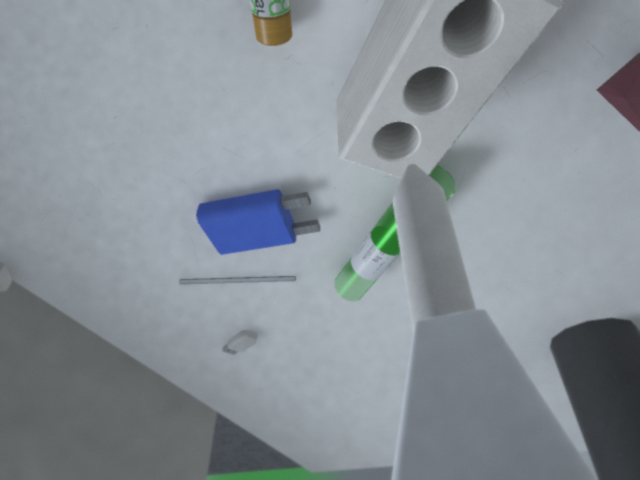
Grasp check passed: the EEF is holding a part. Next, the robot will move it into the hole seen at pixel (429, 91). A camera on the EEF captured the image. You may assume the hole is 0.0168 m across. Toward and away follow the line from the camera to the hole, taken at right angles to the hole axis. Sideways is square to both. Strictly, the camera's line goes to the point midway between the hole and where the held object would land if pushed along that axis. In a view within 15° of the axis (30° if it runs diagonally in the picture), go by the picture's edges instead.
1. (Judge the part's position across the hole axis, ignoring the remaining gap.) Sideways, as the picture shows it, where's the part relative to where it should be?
Too far left
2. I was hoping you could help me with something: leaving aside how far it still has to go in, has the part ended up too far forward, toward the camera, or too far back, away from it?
back
